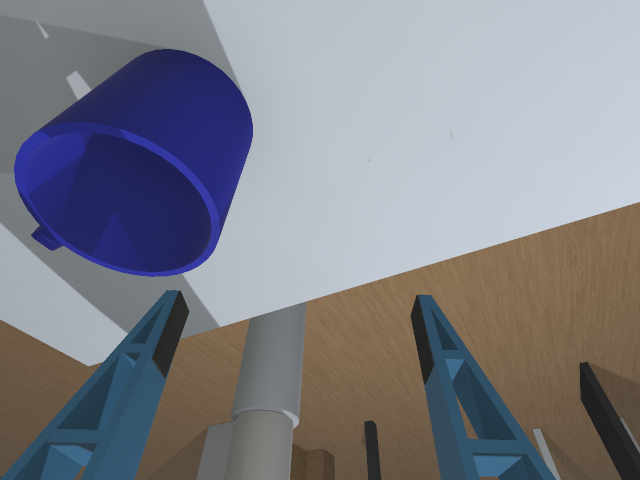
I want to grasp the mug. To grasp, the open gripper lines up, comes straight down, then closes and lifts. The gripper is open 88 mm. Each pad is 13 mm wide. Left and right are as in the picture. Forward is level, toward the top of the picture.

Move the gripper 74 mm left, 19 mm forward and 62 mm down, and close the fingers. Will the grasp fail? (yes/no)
no

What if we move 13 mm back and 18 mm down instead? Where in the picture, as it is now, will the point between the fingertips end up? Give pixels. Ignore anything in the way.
(302, 289)

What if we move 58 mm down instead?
(306, 210)

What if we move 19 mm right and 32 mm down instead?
(345, 247)

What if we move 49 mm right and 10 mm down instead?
(422, 285)

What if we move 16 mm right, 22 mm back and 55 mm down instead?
(335, 246)

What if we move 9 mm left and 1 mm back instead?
(276, 304)

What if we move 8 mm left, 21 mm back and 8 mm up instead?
(280, 349)
